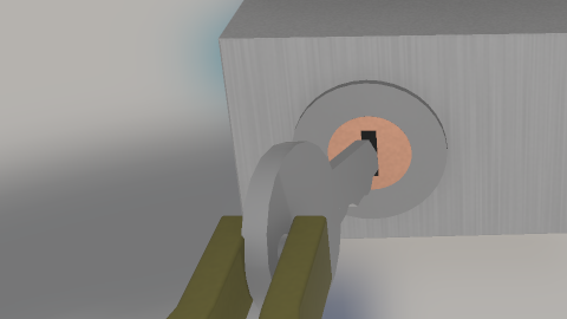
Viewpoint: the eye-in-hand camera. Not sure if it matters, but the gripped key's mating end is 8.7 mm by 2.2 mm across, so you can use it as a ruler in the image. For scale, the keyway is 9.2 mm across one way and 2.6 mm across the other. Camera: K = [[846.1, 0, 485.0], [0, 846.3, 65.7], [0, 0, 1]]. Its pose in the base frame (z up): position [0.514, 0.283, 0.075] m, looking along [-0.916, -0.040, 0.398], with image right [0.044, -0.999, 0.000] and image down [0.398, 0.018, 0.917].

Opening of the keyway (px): [369, 153]
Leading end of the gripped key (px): [371, 160]
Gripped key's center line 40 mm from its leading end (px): [259, 262]
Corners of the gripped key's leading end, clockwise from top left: [364, 153], [376, 152], [378, 168], [366, 168]
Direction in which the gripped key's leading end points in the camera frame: [0.19, -0.19, 0.96]
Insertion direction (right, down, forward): [-0.04, -0.40, 0.92]
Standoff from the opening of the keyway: 11.0 mm
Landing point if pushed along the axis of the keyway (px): [376, 129]
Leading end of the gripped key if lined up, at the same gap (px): [364, 186]
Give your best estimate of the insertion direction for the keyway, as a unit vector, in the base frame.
[-1.00, 0.00, 0.00]
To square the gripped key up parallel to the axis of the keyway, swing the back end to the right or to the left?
Right
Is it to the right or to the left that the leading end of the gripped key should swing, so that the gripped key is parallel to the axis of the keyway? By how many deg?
Left, 16°
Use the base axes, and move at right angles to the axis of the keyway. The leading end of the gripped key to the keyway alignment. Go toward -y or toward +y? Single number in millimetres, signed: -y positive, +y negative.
-1.4
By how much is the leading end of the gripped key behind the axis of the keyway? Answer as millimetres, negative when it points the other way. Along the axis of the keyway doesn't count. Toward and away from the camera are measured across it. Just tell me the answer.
-5.0
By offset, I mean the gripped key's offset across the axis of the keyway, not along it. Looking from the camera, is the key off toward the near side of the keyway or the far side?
Near side
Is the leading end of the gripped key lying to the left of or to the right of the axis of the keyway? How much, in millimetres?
Right, 0.5 mm
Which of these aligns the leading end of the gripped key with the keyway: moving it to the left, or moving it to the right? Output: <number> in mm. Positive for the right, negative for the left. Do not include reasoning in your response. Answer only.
-0.5
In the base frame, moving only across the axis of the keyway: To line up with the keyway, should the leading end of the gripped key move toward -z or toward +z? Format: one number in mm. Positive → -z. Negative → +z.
-4.8
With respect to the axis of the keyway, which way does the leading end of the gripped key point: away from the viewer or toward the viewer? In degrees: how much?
Away, 10°
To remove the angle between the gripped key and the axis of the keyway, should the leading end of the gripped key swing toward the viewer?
Yes
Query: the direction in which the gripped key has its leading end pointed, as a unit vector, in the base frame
[-0.95, -0.24, 0.21]
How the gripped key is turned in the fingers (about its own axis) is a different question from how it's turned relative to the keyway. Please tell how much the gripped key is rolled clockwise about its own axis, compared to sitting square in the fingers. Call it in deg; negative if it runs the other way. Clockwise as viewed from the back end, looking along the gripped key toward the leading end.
-5
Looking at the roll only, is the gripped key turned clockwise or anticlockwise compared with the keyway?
Anticlockwise
